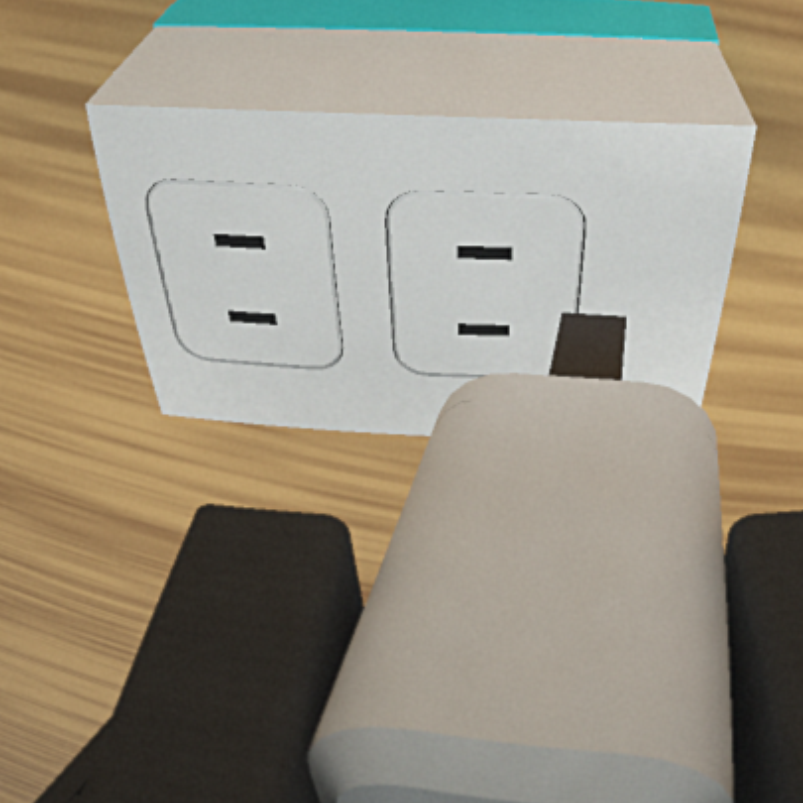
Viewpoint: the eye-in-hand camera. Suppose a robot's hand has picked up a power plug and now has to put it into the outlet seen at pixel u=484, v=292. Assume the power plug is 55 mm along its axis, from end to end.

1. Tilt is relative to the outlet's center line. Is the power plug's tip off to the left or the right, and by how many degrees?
The right, 8.0°

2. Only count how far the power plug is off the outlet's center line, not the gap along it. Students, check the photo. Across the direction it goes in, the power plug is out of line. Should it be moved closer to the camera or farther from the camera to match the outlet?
Farther

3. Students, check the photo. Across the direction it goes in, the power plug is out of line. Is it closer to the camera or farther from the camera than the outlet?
Closer

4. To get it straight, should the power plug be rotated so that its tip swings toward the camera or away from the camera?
Toward the camera

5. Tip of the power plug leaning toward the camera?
No

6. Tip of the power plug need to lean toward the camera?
Yes

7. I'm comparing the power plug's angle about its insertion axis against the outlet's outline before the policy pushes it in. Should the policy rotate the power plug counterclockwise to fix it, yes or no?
No.

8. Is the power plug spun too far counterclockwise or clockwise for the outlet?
Counterclockwise

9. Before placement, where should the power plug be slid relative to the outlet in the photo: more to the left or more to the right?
It should be slid more to the left.

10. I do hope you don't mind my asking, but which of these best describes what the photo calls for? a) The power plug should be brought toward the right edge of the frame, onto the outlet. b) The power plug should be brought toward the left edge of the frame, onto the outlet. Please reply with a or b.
b
